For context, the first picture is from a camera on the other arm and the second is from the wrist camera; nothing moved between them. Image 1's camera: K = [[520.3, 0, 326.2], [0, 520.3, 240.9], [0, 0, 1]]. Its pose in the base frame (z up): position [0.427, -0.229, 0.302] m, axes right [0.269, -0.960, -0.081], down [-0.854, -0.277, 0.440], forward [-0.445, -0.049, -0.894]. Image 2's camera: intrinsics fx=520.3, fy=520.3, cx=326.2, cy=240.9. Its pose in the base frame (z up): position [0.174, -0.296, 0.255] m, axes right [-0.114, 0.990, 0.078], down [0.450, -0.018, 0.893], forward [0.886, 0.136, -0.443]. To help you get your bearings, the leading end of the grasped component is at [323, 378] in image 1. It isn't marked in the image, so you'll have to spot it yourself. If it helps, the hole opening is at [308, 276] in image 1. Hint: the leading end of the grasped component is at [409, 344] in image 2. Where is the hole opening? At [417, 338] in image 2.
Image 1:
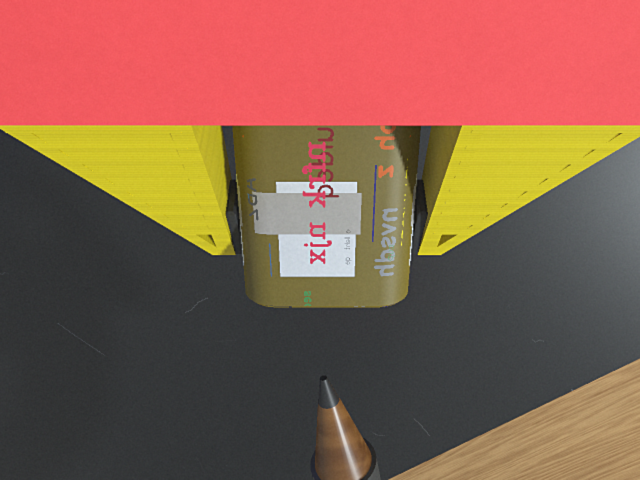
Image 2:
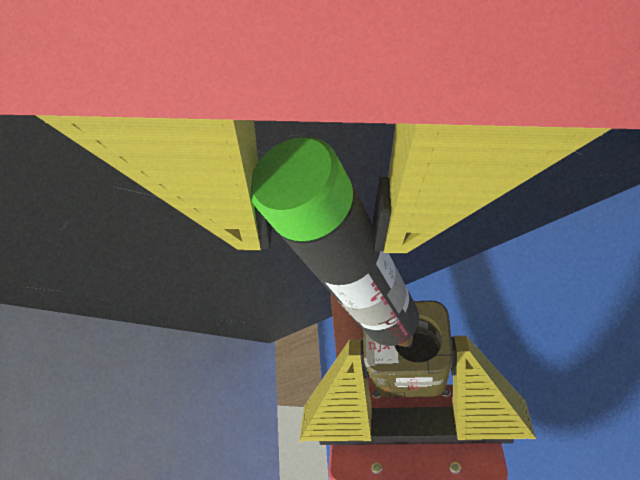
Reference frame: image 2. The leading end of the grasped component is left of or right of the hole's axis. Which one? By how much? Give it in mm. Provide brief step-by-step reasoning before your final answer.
Leading end at [409, 344], hole at [417, 338]
Gap along the axis ≈ 22.2 mm
Pushed straight in, it lands at [410, 359]
Its miss has a component of 8.6 px left
Scale that way ≈ 2.6 px/mm
Offset = 8.6 / 2.6 = 3.3 mm
Final answer: Left, 3.3 mm
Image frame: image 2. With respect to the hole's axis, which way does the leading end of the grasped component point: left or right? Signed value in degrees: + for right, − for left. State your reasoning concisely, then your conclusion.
Leading end at [409, 344]
50 mm back along its center line: [372, 292]
If it were straight, that would be at [406, 297]
The difference has a component of 33.0 px left
At about 3.8 px/mm, that's 33.0 / 3.8 = 8.7 mm
Its back end leans asin(8.7 / 50) = 10° that way, so its leading end points right
Final answer: 10
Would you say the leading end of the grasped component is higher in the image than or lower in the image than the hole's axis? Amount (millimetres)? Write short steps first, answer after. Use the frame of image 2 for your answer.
Leading end at [409, 344], hole at [417, 338]
Gap along the axis ≈ 22.2 mm
Pushed straight in, it lands at [410, 359]
Its miss has a component of 20.9 px down in the image
Scale that way ≈ 2.56 px/mm
Offset = 20.9 / 2.56 = 8.2 mm
Final answer: Lower, 8.2 mm
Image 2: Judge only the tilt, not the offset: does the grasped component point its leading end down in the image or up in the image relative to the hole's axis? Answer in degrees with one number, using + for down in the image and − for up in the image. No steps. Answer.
2
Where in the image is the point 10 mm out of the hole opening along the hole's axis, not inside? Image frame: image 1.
[309, 313]
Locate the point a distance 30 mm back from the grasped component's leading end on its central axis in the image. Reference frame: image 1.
[344, 464]
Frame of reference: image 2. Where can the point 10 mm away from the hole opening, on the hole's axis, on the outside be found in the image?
[417, 331]
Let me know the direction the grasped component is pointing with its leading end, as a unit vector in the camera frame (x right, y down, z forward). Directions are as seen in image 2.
[0.33, 0.45, 0.83]
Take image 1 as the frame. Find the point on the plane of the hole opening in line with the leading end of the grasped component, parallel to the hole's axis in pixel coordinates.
[323, 295]
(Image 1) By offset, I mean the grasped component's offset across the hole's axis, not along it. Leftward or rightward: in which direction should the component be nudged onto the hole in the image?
Leftward
